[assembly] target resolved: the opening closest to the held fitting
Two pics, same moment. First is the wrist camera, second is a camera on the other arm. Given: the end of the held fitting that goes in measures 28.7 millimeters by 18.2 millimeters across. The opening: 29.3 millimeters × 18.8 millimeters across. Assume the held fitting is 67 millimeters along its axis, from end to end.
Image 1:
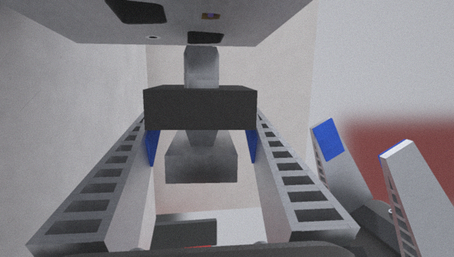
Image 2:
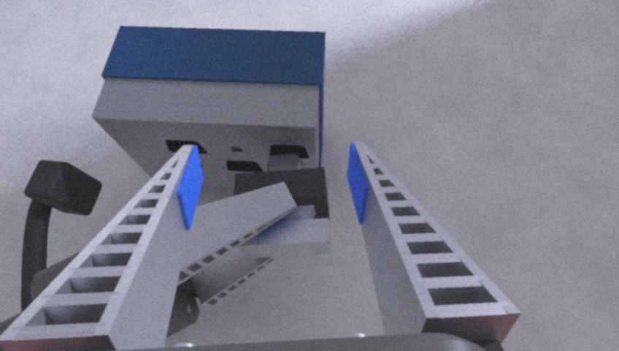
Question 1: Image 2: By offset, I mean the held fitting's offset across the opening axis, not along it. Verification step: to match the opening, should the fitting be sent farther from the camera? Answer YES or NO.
NO
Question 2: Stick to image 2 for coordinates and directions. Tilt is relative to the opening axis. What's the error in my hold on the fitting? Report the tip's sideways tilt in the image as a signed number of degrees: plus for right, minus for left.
-6°
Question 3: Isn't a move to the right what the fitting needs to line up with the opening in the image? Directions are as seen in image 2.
Yes
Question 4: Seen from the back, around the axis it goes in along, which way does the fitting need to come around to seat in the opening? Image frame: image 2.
Clockwise
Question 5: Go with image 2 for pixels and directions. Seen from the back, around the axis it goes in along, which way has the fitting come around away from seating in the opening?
Counterclockwise
